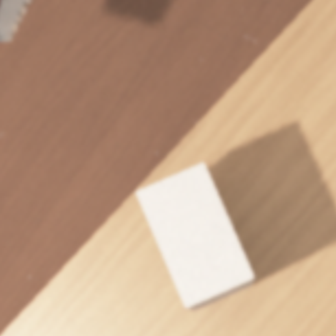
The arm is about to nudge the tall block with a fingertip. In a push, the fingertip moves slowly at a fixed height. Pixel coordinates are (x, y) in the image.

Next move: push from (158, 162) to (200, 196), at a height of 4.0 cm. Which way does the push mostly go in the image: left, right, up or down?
right

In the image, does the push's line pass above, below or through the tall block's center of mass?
Above it

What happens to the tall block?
It slides, and turns clockwise by about 25° (seen from above).
